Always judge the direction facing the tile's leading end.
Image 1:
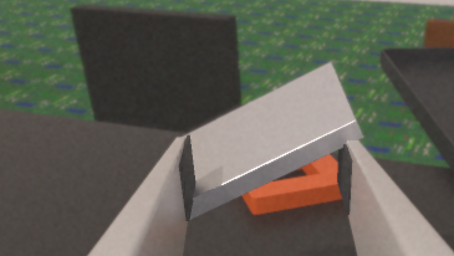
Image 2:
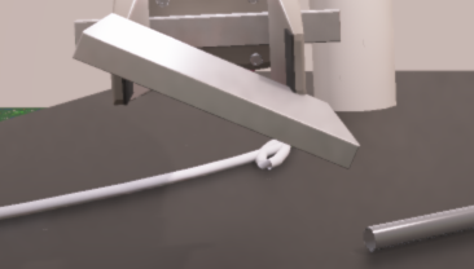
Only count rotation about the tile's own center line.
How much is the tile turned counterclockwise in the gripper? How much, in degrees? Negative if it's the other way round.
-26

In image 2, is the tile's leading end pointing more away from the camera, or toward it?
Toward
